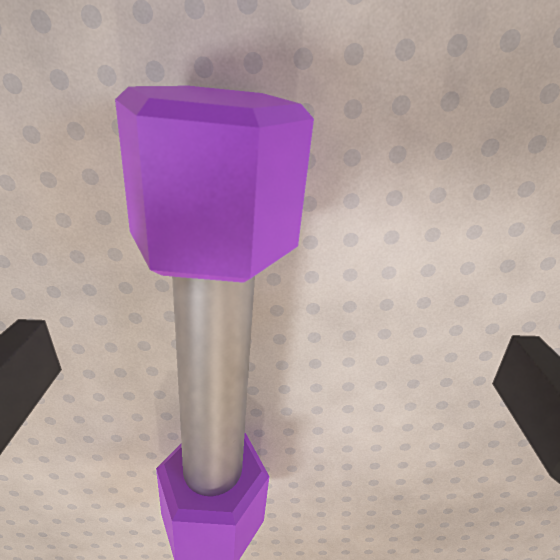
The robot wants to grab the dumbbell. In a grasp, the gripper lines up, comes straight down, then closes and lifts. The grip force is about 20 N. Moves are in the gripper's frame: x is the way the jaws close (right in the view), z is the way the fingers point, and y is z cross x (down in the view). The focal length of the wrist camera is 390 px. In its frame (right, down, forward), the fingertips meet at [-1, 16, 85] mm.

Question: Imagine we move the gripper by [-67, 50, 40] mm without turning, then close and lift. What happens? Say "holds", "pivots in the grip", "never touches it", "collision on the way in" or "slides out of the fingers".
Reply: collision on the way in
